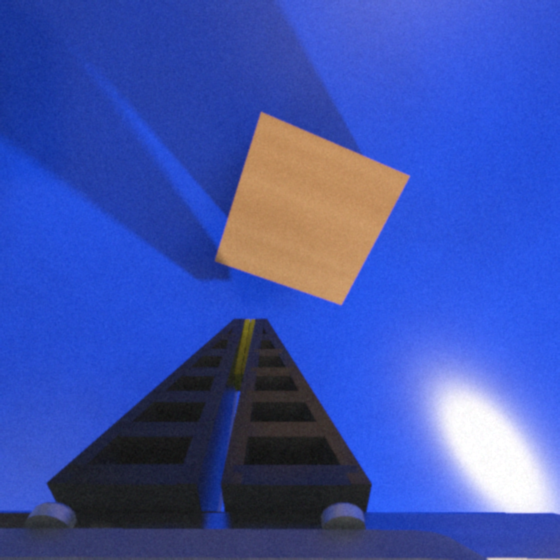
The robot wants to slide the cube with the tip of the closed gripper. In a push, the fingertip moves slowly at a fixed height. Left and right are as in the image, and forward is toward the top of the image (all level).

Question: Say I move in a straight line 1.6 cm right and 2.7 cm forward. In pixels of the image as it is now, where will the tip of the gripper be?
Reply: (303, 244)

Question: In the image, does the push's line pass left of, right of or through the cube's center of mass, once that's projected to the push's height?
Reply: Right of it

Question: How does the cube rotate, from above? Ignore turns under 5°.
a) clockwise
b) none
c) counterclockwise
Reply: c
